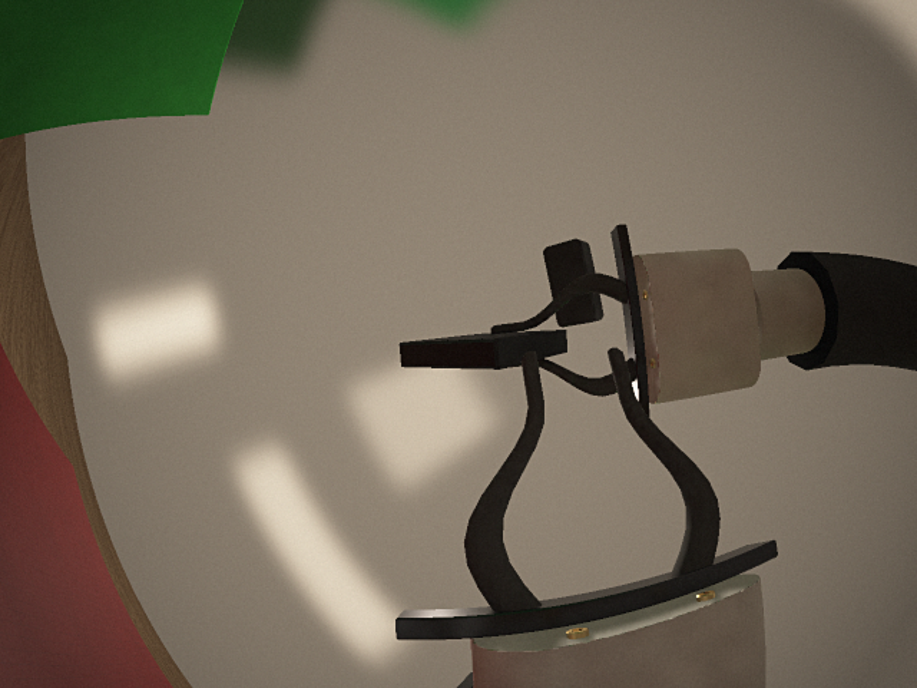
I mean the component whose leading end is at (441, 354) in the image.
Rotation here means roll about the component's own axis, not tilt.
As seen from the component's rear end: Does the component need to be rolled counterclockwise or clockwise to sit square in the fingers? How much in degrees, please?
clockwise, 3.9°

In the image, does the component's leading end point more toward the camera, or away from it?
toward
